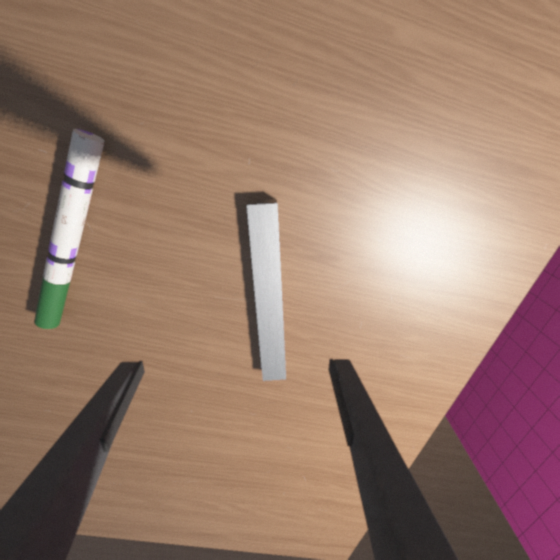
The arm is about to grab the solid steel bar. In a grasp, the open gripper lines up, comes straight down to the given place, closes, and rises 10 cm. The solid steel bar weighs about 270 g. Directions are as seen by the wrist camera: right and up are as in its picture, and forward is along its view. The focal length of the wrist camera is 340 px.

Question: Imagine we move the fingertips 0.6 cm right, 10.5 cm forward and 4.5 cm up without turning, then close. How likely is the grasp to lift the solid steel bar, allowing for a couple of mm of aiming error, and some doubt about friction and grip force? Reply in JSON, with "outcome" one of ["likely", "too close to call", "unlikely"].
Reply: {"outcome": "too close to call"}
